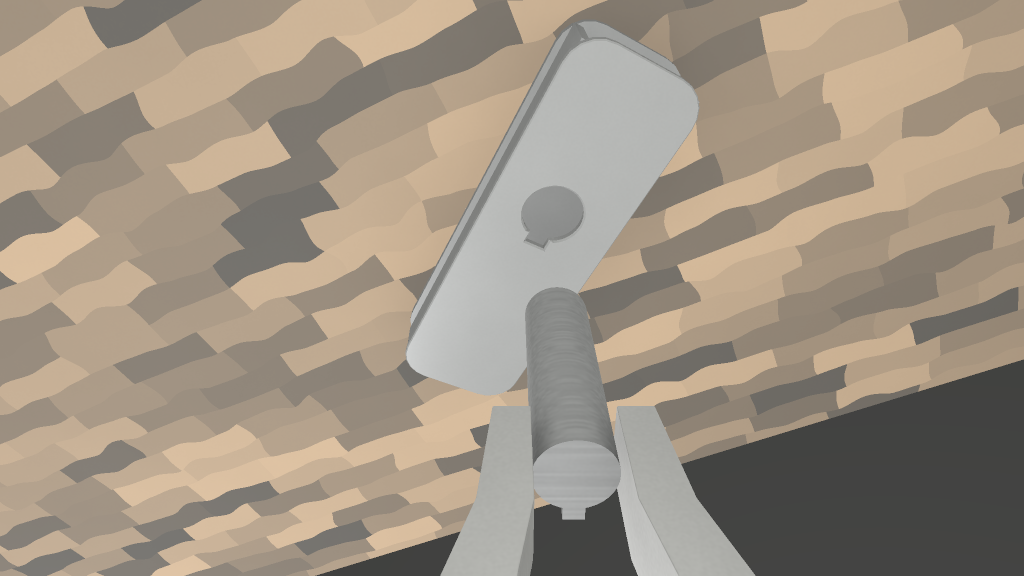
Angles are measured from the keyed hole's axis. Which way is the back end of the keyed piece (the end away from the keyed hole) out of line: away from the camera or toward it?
Toward it
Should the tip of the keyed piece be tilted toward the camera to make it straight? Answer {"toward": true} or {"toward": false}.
{"toward": true}
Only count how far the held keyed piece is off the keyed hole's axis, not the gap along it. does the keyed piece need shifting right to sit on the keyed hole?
yes
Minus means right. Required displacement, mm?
-4 mm
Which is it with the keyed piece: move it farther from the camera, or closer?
Move it closer to the camera, 9 mm.
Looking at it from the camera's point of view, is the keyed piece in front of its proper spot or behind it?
behind
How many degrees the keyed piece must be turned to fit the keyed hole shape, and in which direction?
27° clockwise
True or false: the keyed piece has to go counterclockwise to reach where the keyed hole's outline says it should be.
False.
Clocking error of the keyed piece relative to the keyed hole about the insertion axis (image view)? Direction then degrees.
CCW 27 deg
